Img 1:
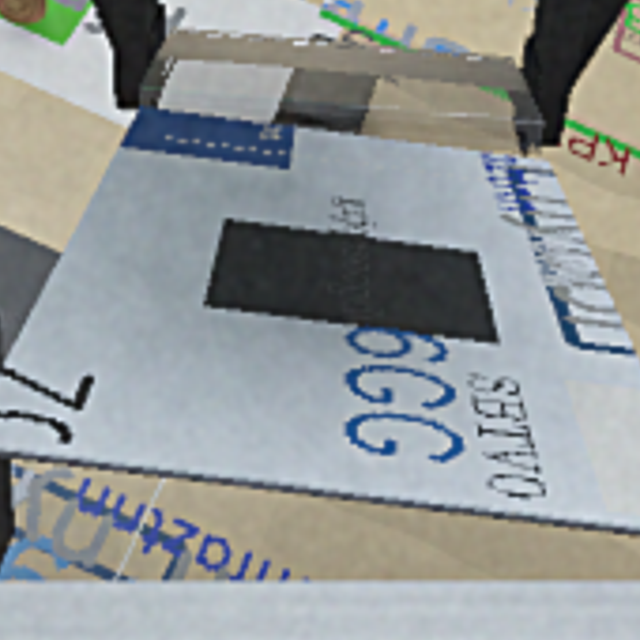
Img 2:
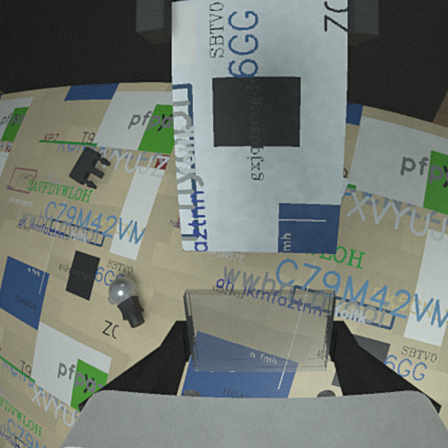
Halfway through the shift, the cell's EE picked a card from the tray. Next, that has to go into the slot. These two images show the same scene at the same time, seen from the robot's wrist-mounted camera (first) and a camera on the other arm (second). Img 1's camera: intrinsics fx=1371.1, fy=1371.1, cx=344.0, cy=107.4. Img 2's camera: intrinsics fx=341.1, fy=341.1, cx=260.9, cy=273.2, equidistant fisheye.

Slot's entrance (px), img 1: [341, 121]
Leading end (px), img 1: [344, 136]
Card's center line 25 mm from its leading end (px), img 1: [344, 201]
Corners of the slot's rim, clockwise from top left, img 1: [157, 100], [524, 132], [522, 142], [157, 111]
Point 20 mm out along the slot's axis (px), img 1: [340, 165]
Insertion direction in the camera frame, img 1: [0.00, -0.28, 0.96]
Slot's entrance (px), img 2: [259, 292]
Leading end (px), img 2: [258, 251]
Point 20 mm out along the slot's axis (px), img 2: [259, 243]
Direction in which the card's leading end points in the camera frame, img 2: [0.00, 0.89, 0.45]
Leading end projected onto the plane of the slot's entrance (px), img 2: [259, 296]
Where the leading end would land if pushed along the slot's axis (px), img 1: [345, 98]
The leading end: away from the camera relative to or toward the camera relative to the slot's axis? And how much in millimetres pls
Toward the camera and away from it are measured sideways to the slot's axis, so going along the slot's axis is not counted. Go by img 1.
Toward, 3.4 mm
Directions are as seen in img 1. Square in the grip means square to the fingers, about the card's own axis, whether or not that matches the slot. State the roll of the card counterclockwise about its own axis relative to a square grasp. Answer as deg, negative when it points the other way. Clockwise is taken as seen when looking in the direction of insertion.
-8
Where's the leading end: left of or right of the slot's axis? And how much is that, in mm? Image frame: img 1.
Right, 0.5 mm
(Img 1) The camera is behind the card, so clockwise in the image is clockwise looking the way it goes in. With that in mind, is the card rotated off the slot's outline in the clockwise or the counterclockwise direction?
It's rotated off in the clockwise direction.
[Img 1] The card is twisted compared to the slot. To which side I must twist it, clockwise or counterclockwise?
Counterclockwise
